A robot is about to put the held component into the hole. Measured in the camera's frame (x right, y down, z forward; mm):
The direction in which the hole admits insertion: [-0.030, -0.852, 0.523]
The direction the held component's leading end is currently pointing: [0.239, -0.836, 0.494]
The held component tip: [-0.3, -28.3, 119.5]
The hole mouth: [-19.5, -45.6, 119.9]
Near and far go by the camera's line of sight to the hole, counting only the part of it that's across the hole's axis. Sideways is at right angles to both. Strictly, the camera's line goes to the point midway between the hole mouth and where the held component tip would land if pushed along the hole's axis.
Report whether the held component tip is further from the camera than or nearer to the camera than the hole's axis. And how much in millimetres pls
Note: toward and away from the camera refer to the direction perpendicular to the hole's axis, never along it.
7.1 mm further
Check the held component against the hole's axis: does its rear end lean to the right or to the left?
Left
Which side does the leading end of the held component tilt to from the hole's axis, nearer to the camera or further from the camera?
Nearer
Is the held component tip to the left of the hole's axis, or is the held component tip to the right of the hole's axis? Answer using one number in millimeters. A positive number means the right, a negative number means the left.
19.4
